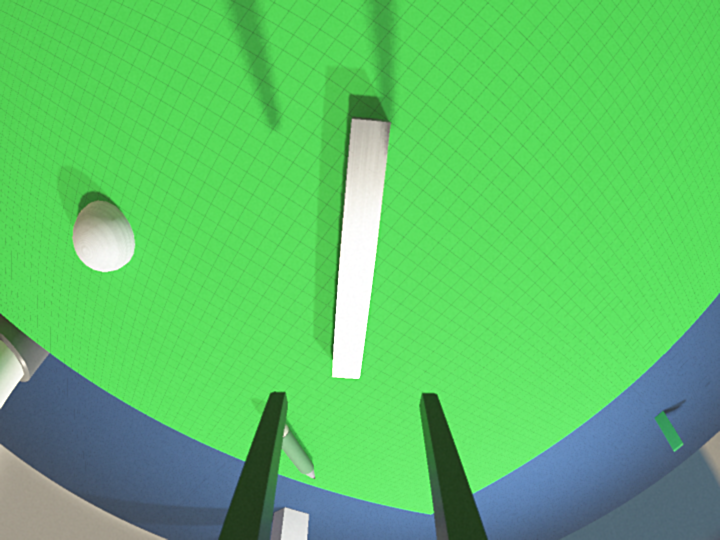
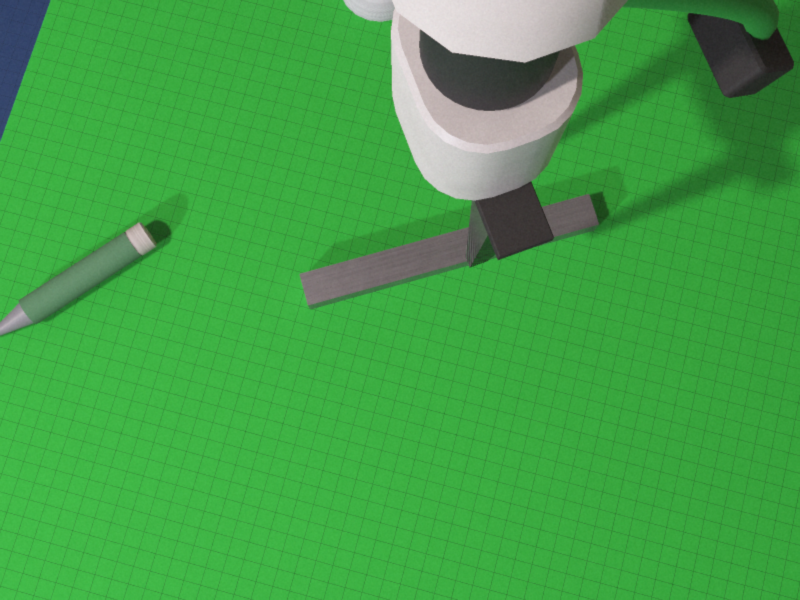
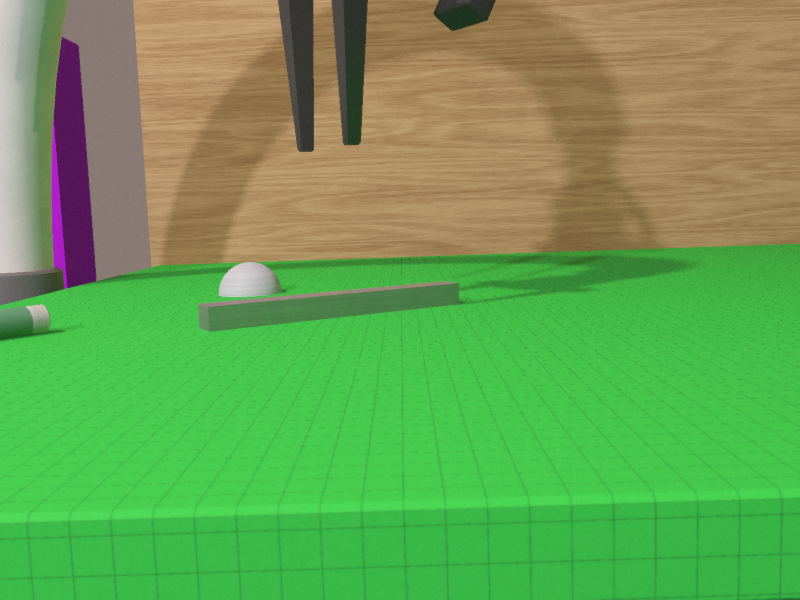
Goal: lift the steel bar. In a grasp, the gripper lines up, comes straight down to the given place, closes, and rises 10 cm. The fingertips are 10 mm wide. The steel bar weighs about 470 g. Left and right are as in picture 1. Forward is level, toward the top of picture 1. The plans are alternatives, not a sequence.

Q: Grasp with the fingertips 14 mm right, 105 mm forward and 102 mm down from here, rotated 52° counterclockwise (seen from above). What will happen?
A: A finger hits the steel bar on the way in.

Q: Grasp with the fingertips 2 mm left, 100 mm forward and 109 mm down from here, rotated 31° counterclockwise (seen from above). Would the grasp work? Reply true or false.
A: false

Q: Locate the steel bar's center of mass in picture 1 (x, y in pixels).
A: [356, 268]

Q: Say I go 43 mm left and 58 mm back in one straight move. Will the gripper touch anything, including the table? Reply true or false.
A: false

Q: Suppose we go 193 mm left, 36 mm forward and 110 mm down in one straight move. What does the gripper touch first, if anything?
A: The dome

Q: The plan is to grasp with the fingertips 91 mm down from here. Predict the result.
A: The fingers miss it, and close on air.

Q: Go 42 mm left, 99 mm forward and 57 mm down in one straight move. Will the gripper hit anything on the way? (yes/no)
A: no

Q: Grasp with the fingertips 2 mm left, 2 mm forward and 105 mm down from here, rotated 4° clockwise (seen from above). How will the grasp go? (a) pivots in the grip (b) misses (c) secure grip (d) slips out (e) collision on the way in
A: c

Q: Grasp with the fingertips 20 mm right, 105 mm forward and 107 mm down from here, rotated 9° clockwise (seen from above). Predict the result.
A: The fingers miss it, and close on air.

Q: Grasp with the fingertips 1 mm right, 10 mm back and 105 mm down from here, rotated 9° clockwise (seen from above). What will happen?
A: It's held firmly, and lifts cleanly.

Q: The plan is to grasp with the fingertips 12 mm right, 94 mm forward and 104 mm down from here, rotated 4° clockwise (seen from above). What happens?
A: It swings in the fingers, since they grip too far from its center of mass.

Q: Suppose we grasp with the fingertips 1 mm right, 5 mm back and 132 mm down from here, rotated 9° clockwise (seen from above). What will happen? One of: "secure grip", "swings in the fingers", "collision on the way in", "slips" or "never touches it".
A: collision on the way in

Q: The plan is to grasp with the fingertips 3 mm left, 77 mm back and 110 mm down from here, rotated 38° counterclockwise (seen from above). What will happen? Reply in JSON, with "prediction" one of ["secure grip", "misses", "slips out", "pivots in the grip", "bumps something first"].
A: {"prediction": "pivots in the grip"}
